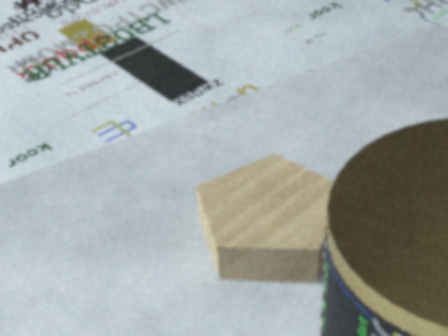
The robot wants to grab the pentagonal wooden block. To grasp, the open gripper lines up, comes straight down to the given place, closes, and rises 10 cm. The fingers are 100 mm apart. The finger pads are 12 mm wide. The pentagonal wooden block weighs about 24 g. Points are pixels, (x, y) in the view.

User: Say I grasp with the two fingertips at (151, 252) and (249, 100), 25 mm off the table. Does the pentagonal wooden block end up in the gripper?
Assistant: No
